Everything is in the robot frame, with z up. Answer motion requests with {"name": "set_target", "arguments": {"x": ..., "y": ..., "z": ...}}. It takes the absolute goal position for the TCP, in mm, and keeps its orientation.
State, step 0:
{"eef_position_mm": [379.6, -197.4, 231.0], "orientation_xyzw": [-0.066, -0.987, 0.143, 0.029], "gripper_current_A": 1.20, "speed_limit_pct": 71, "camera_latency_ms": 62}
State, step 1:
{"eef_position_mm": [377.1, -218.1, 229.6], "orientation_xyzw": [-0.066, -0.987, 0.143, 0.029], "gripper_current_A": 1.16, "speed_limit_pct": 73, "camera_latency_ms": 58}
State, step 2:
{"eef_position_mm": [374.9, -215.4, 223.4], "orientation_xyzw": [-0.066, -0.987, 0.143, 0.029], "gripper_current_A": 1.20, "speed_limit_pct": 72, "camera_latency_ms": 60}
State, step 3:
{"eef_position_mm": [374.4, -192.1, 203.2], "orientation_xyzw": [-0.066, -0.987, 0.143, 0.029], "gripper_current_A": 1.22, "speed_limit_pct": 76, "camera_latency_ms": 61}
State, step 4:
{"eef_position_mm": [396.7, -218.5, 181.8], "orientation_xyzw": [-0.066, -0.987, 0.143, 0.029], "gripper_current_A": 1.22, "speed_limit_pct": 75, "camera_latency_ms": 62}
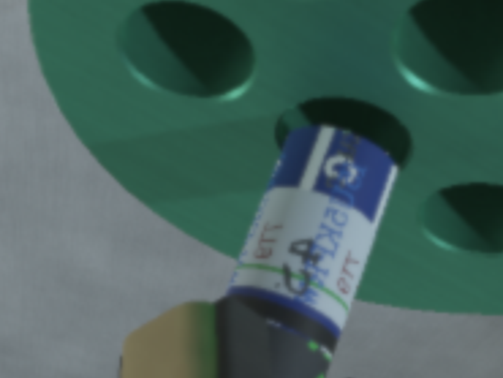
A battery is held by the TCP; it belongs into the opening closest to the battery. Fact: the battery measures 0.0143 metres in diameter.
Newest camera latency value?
62 ms
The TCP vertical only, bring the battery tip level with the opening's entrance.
{"name": "set_target", "arguments": {"x": 396.7, "y": -218.5, "z": 180.1}}
